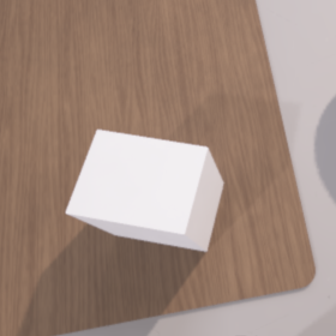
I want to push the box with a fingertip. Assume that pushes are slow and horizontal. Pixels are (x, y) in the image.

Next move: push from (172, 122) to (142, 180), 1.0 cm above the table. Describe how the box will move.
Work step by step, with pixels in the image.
In the image, it goes mostly down.
The center of mass is at (156, 195). Projected to the push's height, it's at (166, 204).
The push's line passes left of the center of mass.
Pushing down, left of the center of mass, turns it counterclockwise.
Answer: It slides, and turns counterclockwise by about 15° (seen from above).
